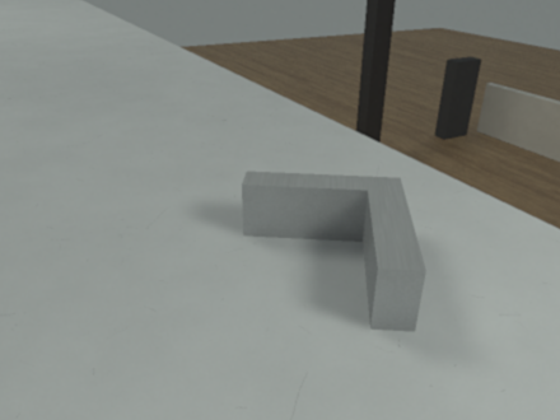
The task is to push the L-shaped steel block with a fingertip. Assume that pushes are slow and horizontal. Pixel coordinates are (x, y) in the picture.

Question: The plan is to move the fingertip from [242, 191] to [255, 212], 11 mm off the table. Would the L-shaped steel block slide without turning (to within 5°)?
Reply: No
